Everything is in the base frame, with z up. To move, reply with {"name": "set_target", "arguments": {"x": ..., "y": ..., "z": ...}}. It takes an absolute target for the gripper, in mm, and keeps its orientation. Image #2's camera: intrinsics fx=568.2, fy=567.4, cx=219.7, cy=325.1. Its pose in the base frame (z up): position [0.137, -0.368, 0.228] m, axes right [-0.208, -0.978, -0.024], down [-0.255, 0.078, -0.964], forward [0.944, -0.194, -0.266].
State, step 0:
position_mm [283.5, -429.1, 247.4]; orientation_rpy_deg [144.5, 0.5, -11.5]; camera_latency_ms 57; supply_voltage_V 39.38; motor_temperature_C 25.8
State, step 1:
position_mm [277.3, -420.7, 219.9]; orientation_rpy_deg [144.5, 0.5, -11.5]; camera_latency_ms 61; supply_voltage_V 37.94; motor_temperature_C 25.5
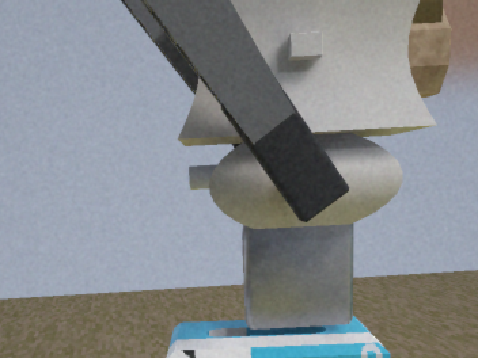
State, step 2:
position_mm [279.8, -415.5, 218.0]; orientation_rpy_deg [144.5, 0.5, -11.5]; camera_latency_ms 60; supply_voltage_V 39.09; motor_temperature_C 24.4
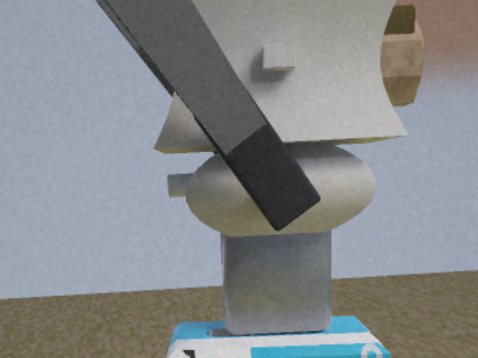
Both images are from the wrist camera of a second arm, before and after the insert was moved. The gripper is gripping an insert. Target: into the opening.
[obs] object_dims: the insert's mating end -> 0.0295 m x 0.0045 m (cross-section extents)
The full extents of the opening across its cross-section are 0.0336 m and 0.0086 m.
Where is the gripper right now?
[279.8, -415.5, 218.0]
